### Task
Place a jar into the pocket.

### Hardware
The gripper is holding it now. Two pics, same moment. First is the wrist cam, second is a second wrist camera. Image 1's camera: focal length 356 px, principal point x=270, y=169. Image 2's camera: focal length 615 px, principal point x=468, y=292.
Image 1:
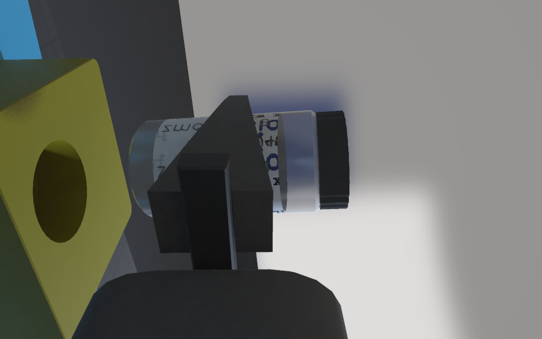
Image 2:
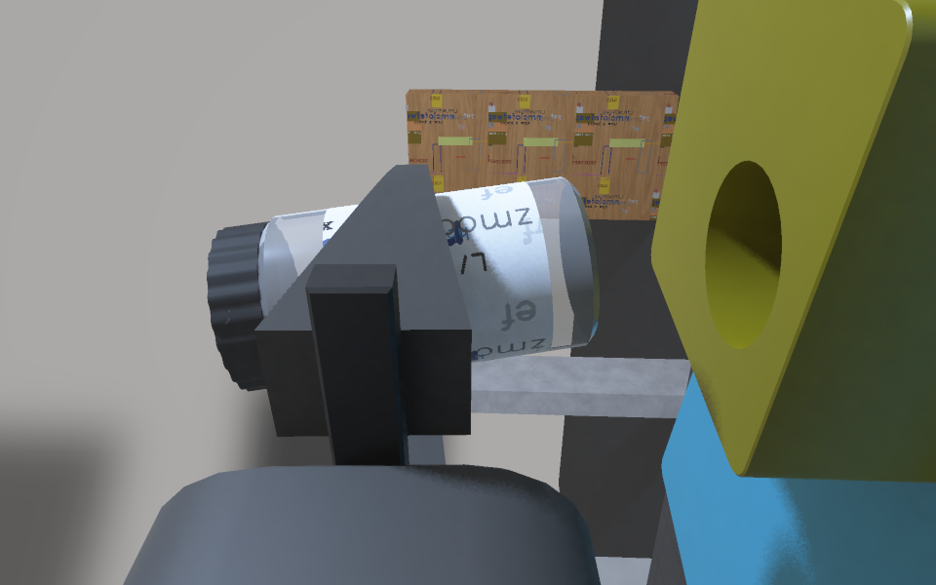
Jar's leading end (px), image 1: x=150, y=168
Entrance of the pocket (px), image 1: x=63, y=191
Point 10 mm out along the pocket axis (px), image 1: x=85, y=190
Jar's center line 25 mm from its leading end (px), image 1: x=199, y=166
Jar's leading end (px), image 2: x=577, y=261
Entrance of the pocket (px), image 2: x=737, y=255
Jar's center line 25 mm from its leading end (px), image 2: x=488, y=273
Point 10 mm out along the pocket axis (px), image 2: x=699, y=254
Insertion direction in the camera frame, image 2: [1.00, 0.02, -0.04]
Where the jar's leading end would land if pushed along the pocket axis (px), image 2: x=724, y=263
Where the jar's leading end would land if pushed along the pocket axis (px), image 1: x=65, y=172
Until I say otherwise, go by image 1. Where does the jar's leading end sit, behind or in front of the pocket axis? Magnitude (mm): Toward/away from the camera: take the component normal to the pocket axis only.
Behind, 2.5 mm
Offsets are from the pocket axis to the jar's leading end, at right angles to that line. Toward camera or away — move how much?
2.5 mm toward the camera.
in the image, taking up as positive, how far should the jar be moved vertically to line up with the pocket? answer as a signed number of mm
-9.0 mm
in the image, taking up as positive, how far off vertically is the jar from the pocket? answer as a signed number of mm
+9.0 mm
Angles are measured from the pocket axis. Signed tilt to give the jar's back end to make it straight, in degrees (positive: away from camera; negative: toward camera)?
+10.3°
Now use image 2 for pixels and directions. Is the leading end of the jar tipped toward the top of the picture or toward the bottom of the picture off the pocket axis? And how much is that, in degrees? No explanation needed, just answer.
Up, 9.1°
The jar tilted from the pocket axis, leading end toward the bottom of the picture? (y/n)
No
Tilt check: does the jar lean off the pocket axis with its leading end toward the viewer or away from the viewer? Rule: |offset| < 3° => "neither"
Away
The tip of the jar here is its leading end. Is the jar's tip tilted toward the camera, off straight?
No.
